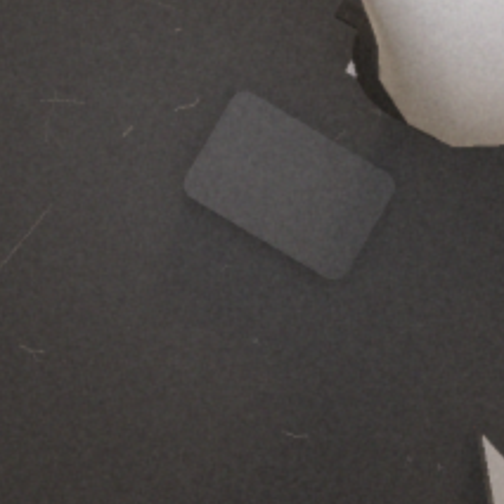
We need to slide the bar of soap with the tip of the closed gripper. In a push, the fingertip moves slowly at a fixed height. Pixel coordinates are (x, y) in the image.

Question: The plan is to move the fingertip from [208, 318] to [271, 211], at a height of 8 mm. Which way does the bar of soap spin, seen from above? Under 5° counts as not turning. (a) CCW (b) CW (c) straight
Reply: c

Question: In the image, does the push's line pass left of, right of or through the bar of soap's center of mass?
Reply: Through it

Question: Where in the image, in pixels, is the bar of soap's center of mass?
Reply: [288, 184]

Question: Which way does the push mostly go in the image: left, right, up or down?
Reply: up
